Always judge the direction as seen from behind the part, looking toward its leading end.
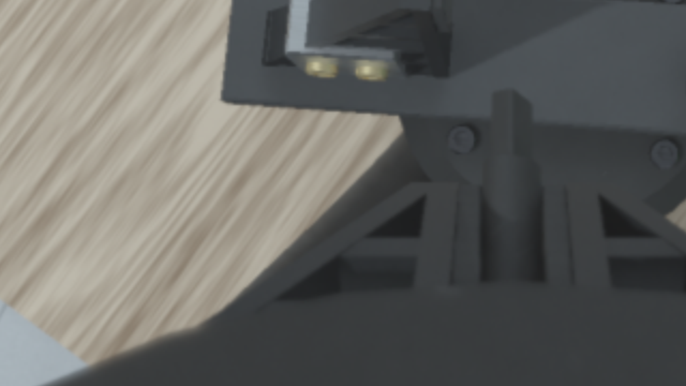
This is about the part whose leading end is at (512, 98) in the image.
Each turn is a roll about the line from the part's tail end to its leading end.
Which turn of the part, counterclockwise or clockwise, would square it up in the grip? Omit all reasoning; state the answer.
clockwise
